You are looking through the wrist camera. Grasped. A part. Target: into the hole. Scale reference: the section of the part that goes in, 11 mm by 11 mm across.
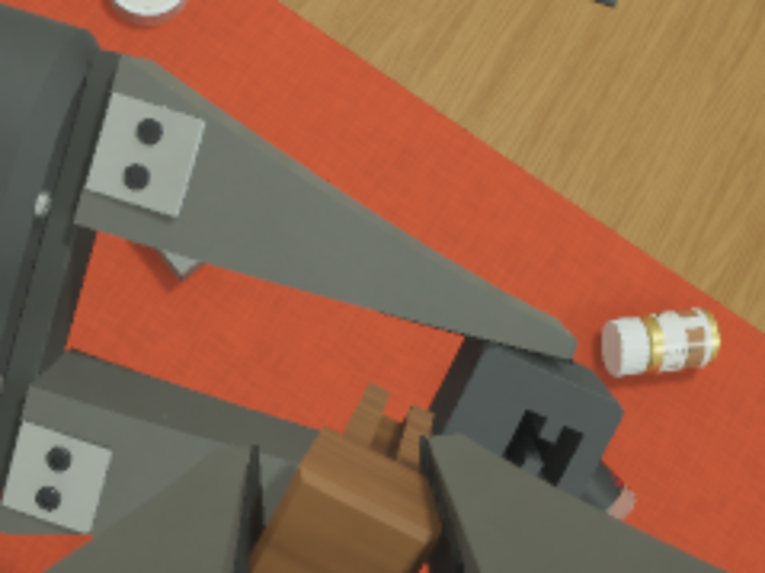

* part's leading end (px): (385, 427)
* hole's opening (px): (540, 450)
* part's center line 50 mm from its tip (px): (352, 516)
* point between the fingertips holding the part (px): (342, 500)
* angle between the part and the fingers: 10°
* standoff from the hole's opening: 20.9 mm
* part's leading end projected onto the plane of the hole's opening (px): (385, 395)

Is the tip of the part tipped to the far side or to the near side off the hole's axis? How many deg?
far side, 4°

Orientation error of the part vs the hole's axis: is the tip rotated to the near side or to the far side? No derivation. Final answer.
far side

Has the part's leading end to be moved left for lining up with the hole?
no

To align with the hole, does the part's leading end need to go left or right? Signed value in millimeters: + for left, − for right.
-23.8

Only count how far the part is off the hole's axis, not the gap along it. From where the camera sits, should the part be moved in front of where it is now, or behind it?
behind

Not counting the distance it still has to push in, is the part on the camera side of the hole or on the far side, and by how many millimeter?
On the camera side, 16.6 mm.

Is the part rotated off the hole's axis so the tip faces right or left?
right

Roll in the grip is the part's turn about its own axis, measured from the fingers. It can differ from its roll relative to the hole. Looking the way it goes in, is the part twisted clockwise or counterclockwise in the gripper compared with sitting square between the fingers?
It's twisted clockwise in the gripper.

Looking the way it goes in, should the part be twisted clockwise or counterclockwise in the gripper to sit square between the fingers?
It should be twisted counterclockwise in the gripper.

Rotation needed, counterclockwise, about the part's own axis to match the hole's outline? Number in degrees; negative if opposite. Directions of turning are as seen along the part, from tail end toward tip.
1
